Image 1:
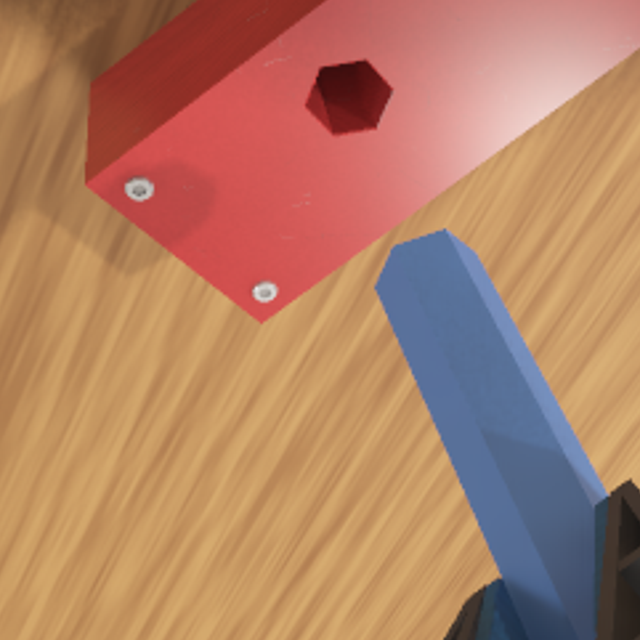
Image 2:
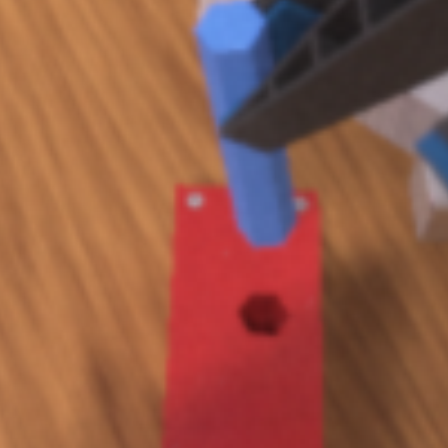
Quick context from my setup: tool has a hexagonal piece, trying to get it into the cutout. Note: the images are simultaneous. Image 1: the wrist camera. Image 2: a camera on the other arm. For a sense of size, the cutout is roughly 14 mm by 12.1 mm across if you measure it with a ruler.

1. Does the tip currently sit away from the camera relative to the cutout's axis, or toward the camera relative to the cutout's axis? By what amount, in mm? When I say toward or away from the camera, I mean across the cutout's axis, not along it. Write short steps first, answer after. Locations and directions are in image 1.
Image 1: tip at (425, 268), cutout at (349, 98)
Image 2: tip at (267, 224), cutout at (264, 313)
Let g be the gap along the axis, d the offset away from image 1's camera, and s the offset to the right in image 1
s ≈ 2.1 mm
In image 1 it looks 23.1 mm out along the axis: 0.48 g + 0.88 d - 0.01 s = 23.1
In image 2 it looks -2.4 mm across the axis (right is positive): -0.97 d - 0.23 s = -2.4
Solving: g = 44.5 mm, d = 2.0 mm
So: away, 2.0 mm
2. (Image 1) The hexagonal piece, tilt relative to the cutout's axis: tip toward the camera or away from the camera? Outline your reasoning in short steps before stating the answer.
If it were straight, the hexagonal piece would be seen about 38° from end-on
It's seen about 47° from end-on
Its back end leans 47 - 38 = 9° away from the camera, so its tip points toward the camera
So: toward
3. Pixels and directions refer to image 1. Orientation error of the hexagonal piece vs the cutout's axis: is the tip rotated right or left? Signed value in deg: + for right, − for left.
-5
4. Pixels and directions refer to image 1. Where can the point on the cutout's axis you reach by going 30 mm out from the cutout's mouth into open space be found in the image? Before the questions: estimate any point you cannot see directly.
(384, 200)
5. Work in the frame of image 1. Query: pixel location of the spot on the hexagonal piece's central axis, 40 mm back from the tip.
(549, 521)
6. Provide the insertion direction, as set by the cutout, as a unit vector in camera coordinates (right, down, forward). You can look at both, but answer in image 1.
[-0.32, -0.58, 0.75]
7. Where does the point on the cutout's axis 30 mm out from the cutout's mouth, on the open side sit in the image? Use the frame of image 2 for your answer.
(273, 253)
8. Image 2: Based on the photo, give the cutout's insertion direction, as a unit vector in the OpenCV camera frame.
[0.05, 0.62, 0.79]
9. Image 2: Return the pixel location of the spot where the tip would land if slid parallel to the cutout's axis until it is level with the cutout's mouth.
(254, 317)
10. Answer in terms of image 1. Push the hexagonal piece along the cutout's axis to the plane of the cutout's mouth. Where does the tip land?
(365, 105)
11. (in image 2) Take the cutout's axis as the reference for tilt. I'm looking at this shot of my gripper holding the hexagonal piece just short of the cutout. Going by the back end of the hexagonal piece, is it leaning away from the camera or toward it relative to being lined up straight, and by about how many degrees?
Toward the camera, 2°
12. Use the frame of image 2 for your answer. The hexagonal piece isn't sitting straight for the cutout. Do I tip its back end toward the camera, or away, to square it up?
Away
